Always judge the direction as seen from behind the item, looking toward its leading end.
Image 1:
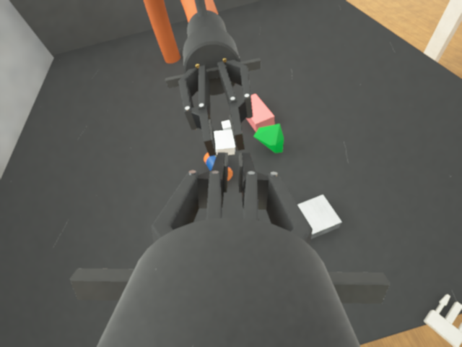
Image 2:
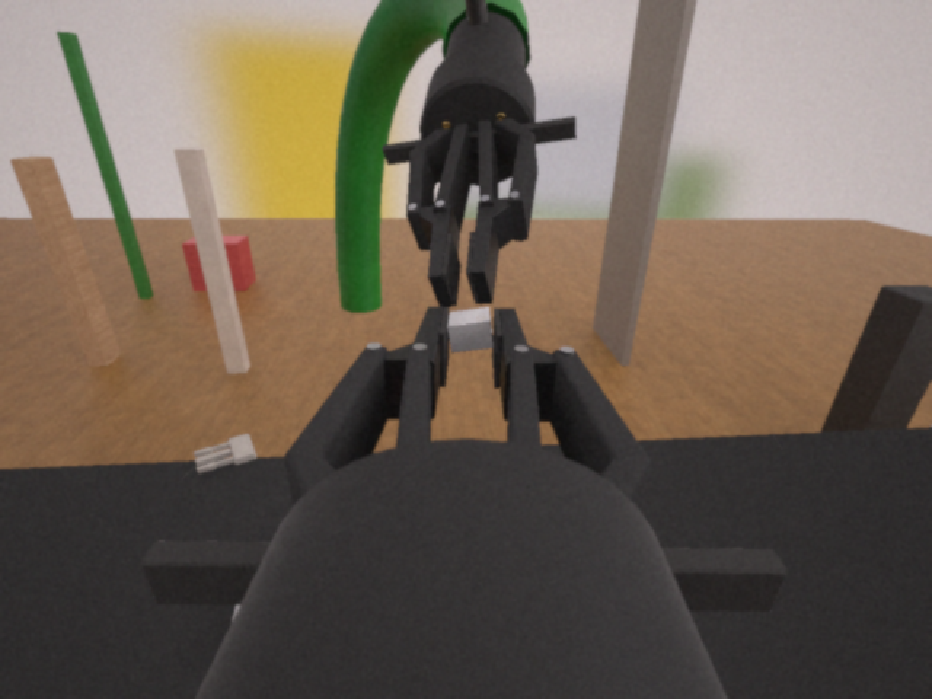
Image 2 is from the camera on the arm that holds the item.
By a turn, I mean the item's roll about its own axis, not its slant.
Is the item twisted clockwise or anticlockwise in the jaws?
anticlockwise
